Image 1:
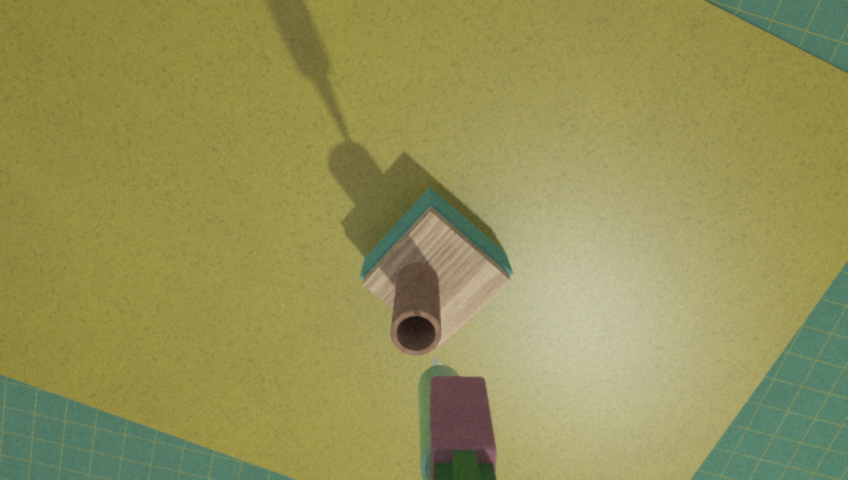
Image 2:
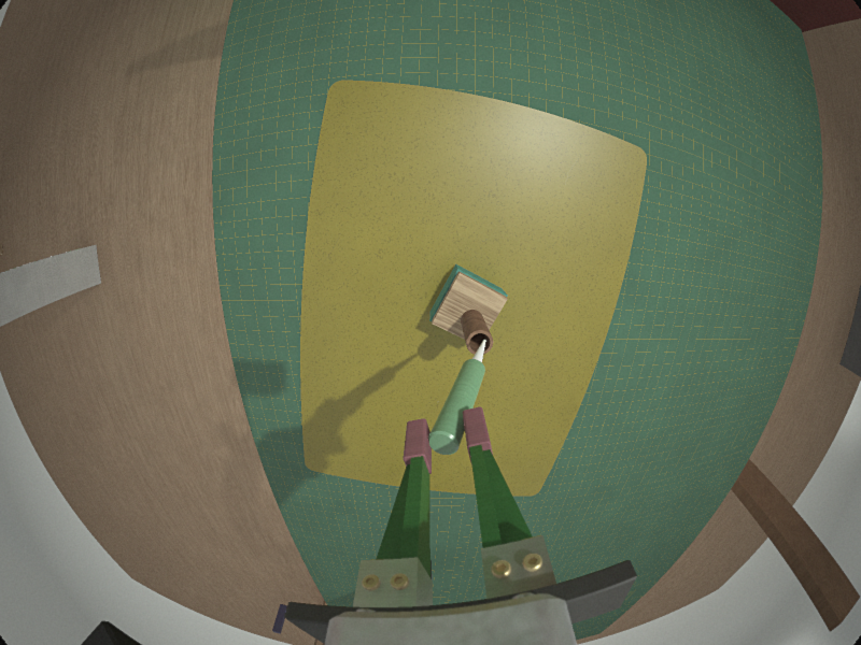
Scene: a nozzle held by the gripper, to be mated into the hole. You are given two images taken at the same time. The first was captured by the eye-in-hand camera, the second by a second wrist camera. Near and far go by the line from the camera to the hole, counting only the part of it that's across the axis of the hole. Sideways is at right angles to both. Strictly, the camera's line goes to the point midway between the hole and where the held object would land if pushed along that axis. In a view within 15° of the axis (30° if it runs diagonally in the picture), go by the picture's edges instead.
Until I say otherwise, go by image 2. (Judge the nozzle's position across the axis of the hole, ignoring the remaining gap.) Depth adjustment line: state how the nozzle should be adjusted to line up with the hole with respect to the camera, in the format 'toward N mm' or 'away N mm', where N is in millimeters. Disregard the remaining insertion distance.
away 7.3 mm
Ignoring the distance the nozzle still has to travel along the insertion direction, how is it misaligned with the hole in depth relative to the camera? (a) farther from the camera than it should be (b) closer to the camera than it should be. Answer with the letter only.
b
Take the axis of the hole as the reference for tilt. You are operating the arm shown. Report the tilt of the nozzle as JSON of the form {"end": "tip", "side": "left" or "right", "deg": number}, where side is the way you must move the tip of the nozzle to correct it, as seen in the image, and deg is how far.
{"end": "tip", "side": "left", "deg": 18}
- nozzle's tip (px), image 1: (435, 359)
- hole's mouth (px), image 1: (415, 333)
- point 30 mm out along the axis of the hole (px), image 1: (414, 373)
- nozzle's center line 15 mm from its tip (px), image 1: (437, 368)
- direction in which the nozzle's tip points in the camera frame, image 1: [-0.02, -0.03, 1.00]
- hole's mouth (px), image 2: (479, 343)
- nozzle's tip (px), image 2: (484, 340)
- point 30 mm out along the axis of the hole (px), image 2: (485, 360)
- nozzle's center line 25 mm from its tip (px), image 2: (478, 357)
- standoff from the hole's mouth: 14.8 mm
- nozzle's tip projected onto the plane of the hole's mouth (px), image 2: (481, 332)
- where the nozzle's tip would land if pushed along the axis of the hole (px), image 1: (435, 340)
